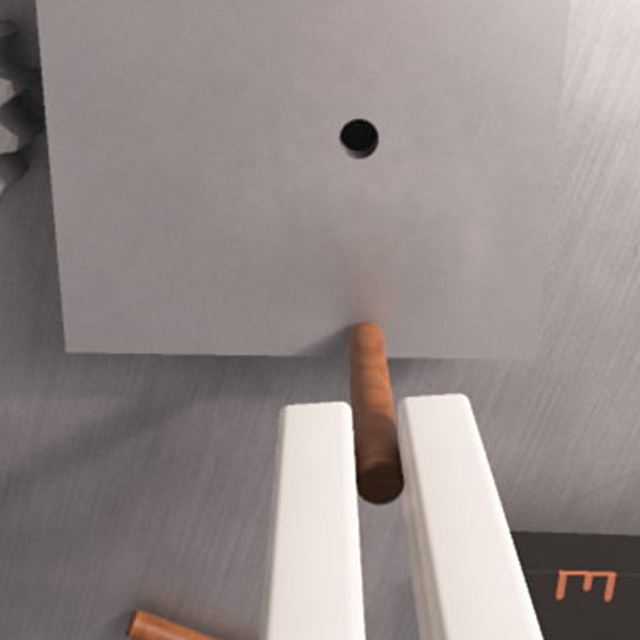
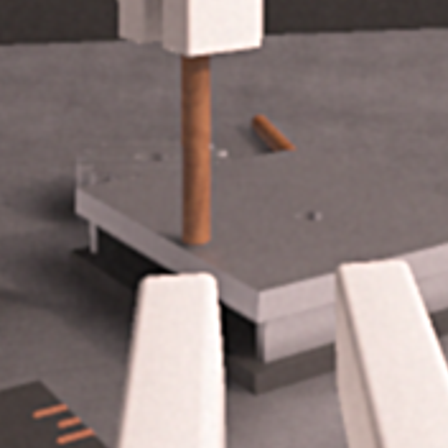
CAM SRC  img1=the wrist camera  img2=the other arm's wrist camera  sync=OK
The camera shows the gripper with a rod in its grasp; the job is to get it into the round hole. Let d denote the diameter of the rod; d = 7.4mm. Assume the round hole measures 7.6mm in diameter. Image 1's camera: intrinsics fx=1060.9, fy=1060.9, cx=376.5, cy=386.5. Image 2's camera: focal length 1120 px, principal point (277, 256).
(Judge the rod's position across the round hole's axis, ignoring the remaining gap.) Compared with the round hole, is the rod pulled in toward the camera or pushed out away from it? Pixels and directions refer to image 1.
Pushed out
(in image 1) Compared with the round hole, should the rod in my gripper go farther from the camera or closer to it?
It should go closer to the camera.
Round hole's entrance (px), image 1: (359, 139)
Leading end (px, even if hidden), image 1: (365, 337)
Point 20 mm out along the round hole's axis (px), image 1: (362, 159)
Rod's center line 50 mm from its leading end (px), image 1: (376, 446)
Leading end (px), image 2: (195, 240)
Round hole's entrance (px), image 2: (310, 215)
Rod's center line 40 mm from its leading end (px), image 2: (195, 90)
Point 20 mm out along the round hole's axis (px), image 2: (312, 147)
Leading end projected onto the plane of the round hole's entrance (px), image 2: (195, 244)
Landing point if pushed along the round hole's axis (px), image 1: (364, 335)
